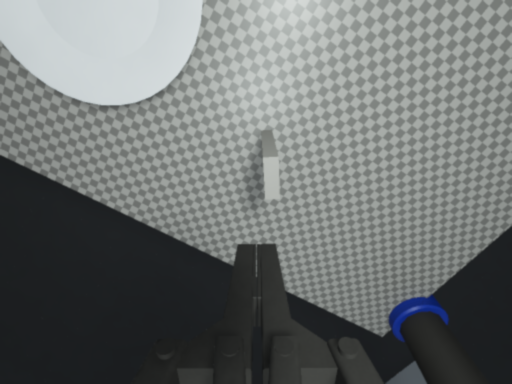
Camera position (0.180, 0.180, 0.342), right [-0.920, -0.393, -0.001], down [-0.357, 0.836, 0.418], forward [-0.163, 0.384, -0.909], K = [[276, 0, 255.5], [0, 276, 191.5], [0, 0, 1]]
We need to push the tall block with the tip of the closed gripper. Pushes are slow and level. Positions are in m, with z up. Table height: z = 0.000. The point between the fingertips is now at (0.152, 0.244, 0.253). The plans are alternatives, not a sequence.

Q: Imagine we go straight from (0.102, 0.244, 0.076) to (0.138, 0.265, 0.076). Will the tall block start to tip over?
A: Yes.

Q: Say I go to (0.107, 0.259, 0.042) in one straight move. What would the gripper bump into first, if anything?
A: The tall block

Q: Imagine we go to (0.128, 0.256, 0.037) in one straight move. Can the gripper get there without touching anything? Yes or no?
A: No

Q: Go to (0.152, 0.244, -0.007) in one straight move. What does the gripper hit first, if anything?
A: The tall block
